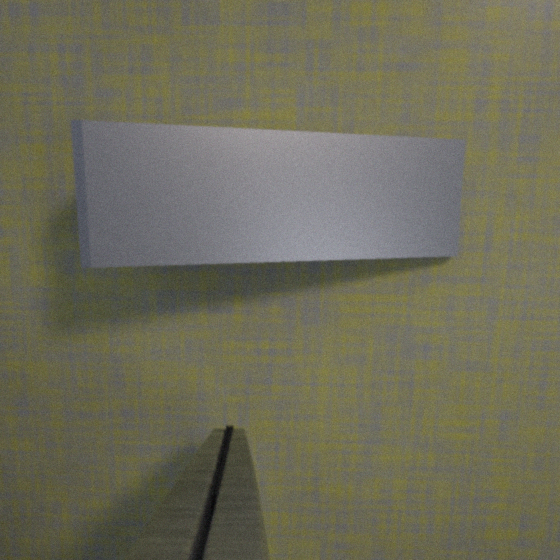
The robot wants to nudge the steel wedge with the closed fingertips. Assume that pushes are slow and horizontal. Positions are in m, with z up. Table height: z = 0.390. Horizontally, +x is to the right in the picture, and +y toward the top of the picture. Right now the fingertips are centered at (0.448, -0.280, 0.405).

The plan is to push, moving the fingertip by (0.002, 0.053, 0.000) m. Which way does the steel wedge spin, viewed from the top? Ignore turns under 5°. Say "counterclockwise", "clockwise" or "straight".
straight

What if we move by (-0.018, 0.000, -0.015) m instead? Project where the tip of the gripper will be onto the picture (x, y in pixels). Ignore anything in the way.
(173, 426)
